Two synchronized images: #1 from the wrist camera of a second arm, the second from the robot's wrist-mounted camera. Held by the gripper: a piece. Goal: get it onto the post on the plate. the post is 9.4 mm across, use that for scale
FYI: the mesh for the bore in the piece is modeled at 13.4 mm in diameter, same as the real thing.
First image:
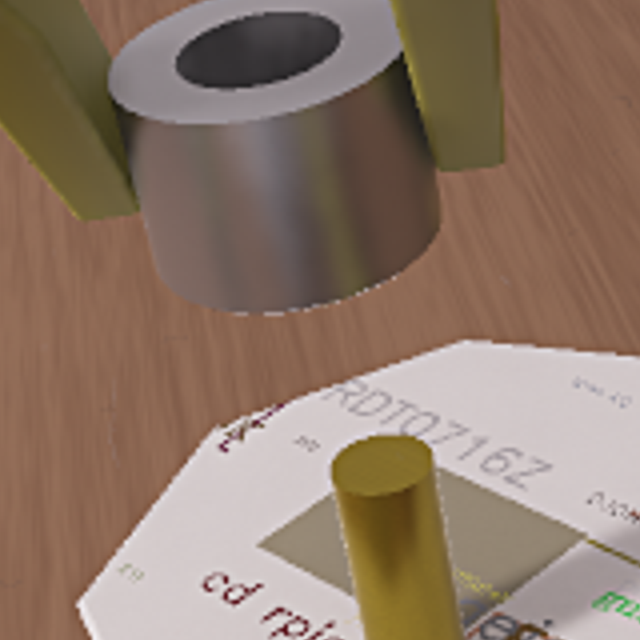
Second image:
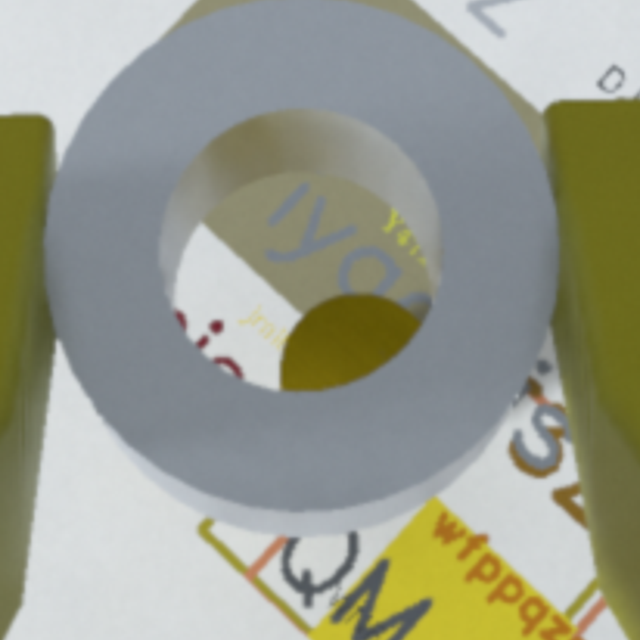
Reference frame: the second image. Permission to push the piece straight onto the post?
Not yet. Swing the piece's top 2 degrees up in the image, pivoting on its bottom. Move the piece 3 mm right. Then push it straight on.
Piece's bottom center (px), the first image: (298, 234)
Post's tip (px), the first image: (381, 463)
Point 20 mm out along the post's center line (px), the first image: (344, 270)
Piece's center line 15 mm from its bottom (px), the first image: (263, 75)
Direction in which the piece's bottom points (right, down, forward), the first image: [0.19, 0.76, 0.62]
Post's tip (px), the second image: (359, 372)
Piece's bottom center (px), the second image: (302, 299)
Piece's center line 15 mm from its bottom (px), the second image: (301, 256)
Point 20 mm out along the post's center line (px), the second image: (363, 314)
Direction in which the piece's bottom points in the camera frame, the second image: [0.01, 0.29, 0.96]
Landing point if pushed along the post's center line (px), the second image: (304, 369)
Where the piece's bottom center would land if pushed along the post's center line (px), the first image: (346, 466)
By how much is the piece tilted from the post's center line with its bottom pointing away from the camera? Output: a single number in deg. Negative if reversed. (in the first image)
2
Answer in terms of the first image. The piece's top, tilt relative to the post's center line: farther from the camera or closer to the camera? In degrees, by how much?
Closer, 2 degrees
